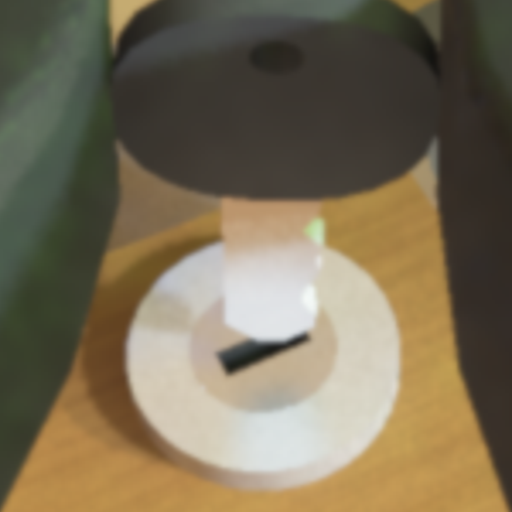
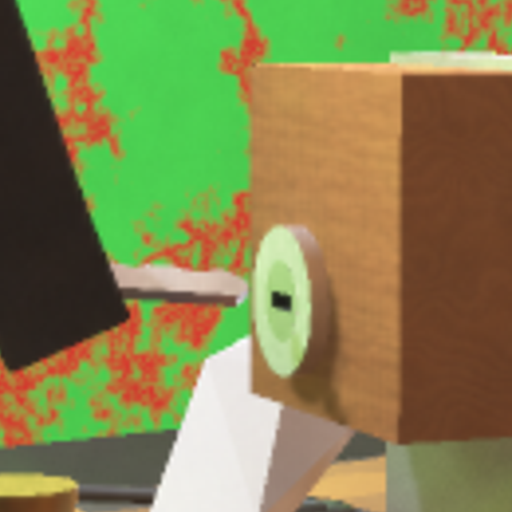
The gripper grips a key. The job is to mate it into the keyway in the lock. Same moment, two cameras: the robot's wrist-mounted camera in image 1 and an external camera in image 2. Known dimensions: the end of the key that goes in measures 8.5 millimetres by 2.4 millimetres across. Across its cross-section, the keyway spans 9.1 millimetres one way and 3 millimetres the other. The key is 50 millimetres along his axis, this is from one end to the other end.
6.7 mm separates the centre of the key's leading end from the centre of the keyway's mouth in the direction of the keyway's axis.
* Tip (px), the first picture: (271, 328)
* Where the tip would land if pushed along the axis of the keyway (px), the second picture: (281, 288)
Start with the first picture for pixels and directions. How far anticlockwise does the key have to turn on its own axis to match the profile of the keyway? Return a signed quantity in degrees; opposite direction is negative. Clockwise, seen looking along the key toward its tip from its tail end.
27
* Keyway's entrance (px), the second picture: (281, 301)
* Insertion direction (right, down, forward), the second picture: [0.90, -0.04, 0.43]
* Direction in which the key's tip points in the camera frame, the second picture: [0.90, 0.06, 0.44]
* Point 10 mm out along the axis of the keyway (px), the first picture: (259, 289)
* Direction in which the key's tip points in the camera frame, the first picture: [-0.04, 0.60, 0.80]
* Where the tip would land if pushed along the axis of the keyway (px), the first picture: (273, 365)
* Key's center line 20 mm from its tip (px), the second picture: (138, 281)
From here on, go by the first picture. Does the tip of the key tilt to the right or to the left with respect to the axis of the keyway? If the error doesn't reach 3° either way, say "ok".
ok
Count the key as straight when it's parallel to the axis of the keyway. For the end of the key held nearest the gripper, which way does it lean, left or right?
right
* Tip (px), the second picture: (245, 289)
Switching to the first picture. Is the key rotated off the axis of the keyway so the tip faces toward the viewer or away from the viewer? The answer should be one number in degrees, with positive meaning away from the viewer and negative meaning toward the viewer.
6
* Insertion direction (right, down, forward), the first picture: [0.00, 0.67, 0.74]
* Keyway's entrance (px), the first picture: (263, 346)
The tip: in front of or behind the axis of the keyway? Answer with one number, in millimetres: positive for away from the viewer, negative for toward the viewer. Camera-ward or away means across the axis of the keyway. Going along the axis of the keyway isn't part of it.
-2.2
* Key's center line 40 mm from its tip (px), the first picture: (276, 80)
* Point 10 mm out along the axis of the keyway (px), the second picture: (228, 303)
